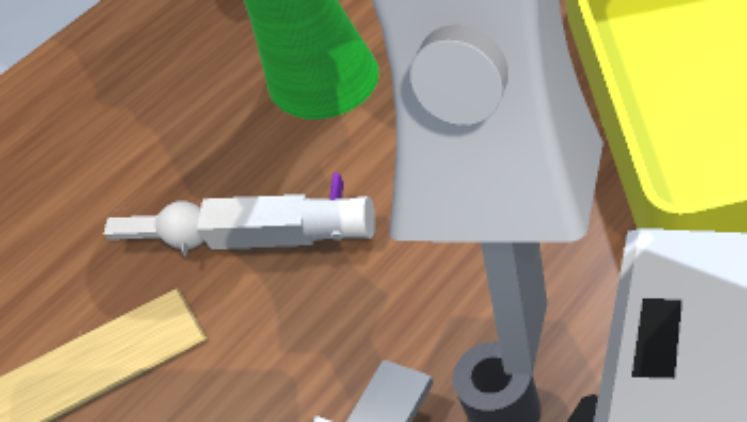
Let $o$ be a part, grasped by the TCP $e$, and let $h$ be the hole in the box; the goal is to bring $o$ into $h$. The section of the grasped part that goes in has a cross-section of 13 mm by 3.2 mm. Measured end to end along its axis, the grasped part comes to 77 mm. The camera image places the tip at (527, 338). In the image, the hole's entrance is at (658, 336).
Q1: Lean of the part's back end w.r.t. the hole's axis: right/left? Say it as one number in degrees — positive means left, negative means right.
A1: +1
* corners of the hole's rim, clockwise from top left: (642, 298), (682, 299), (674, 378), (631, 377)
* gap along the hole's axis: 0.2 mm
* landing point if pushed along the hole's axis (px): (527, 340)
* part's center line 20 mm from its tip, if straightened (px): (508, 196)
